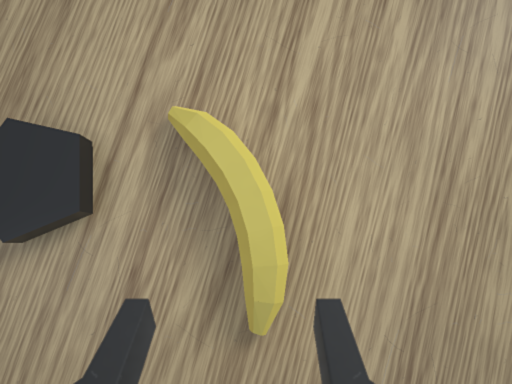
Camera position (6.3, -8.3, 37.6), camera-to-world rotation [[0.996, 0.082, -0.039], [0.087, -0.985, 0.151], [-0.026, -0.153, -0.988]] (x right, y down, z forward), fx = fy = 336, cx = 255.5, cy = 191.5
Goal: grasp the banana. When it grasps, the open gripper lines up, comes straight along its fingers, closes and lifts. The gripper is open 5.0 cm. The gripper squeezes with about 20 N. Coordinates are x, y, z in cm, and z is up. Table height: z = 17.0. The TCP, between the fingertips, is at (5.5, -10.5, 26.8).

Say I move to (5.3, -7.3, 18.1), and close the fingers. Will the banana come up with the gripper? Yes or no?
Yes

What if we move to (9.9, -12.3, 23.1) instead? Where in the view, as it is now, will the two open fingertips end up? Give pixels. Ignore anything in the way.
(284, 352) and (409, 353)

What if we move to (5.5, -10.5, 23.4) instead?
(180, 296) and (302, 296)

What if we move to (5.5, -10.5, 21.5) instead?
(190, 290) and (297, 290)
